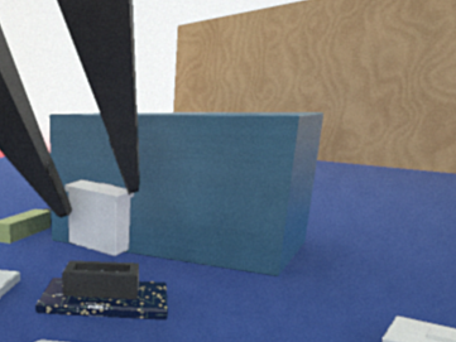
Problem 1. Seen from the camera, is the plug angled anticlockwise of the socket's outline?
No

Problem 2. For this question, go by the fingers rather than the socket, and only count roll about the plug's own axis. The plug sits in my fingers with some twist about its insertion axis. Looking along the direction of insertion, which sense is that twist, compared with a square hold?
Clockwise

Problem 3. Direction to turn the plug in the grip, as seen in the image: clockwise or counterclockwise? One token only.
counterclockwise

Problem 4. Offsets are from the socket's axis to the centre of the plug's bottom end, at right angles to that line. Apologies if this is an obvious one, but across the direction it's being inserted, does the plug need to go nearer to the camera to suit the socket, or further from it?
further

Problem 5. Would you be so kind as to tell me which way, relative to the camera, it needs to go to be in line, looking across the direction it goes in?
Away from the camera

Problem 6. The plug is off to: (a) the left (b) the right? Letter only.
a

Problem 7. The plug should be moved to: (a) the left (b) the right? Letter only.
b

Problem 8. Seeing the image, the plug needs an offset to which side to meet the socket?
The right

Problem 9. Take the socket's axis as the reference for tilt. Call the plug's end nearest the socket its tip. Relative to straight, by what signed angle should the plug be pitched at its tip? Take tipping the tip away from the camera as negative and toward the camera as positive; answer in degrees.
+6°
